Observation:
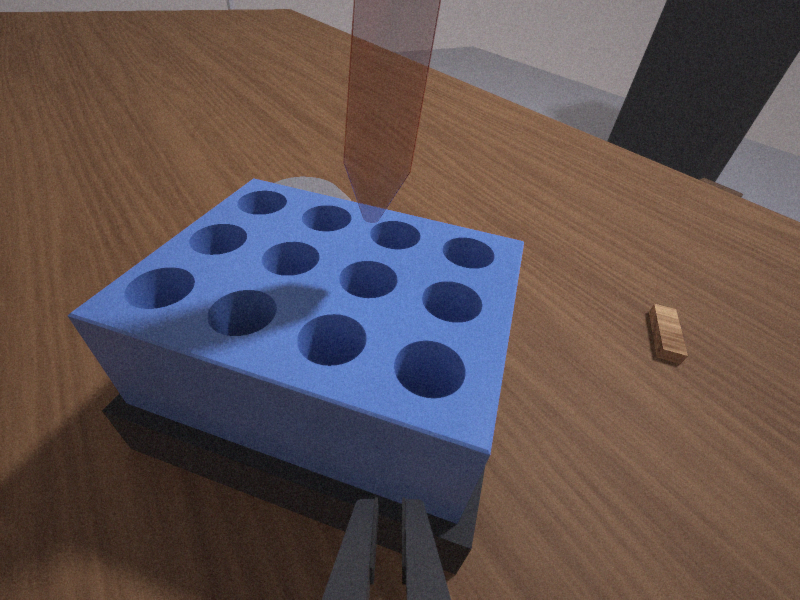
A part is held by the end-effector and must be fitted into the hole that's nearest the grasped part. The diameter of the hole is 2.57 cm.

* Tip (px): [370, 218]
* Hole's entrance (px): [368, 278]
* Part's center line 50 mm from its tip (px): [388, 76]
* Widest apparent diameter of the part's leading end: 16 px
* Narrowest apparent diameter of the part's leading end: 8 px
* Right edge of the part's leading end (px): [378, 219]
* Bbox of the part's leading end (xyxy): [363, 215, 378, 222]
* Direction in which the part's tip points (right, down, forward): [-0.15, 0.76, 0.64]
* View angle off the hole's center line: 50°
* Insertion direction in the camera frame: [-0.08, 0.73, 0.67]
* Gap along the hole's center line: 31 mm
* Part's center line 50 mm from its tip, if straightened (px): [375, 77]
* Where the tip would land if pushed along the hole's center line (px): [369, 279]
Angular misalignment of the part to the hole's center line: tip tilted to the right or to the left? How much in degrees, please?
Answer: Left, 5°
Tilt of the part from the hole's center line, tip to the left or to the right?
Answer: Left
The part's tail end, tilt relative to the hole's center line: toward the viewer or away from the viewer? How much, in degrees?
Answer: Away, 2°
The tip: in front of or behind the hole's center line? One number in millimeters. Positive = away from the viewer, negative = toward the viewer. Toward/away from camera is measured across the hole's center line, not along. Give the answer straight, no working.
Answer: 0
